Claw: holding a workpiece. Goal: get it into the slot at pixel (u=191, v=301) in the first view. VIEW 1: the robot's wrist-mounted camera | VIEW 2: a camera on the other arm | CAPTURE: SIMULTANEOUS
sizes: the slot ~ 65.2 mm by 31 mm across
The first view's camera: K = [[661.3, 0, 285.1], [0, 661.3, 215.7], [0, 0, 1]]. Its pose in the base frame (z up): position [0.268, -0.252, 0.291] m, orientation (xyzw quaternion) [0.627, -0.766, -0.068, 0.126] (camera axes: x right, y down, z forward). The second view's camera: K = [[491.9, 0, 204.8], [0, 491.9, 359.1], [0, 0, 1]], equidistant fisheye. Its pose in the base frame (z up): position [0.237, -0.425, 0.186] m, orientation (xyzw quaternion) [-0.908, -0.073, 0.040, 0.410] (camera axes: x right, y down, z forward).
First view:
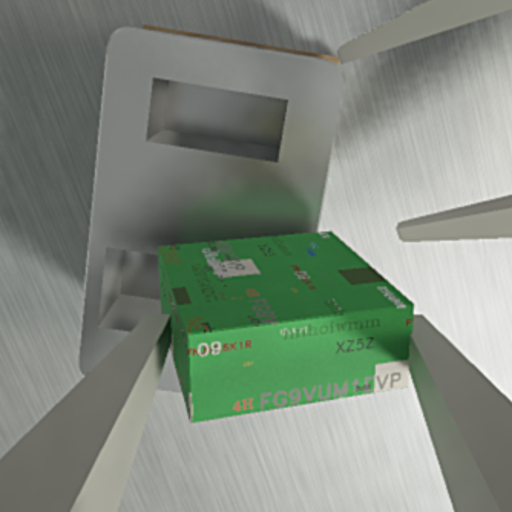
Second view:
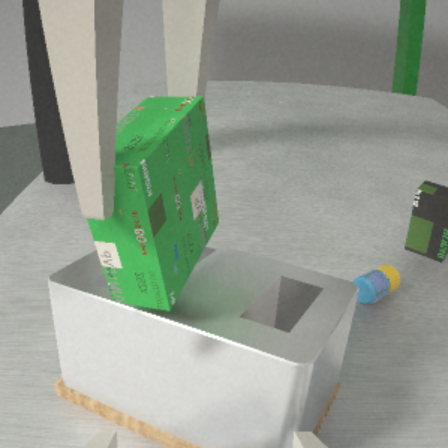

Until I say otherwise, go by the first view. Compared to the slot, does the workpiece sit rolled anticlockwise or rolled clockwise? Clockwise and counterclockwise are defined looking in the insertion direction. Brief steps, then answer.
Across its leading end, its midline runs from (160, 281) to (328, 263)
Matched to the slot, that would run from (161, 268) to (327, 276)
So it's rolled about 9° anticlockwise
Final answer: anticlockwise
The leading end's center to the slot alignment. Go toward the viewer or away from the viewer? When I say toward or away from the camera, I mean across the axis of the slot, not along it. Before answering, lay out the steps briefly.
The first view: leading end at (247, 272), slot at (191, 301)
The second view: leading end at (170, 259), slot at (157, 264)
Let g be the gap along the axis, d the offset away from the first view's camera, and s the offset to the right in the first view
s ≈ 16.2 mm
In the first view it looks -15.1 mm out along the axis: 0.39 g + 0.92 d - 0.08 s = -15.1
In the second view it looks 2.1 mm out along the axis: 0.91 g + 0.28 d - 0.32 s = 2.1
Solving: g = 14.5 mm, d = -21.2 mm
Final answer: away
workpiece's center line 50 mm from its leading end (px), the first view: (291, 340)
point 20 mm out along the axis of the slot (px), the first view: (183, 323)
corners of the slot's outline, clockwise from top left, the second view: (88, 283), (167, 237), (217, 249), (144, 300)
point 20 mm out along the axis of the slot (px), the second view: (156, 226)
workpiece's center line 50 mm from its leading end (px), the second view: (148, 155)
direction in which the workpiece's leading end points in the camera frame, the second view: [0.11, 0.63, 0.77]
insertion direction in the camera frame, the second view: [-0.04, 0.81, 0.59]
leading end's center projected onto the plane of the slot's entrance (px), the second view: (169, 289)
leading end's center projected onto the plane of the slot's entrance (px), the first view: (249, 259)
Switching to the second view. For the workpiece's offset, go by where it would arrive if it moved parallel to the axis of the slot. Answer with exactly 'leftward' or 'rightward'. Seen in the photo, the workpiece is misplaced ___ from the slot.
rightward
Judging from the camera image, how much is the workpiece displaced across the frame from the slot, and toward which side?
5.8 mm toward the right
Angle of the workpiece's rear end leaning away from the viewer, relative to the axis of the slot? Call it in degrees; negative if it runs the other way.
-14
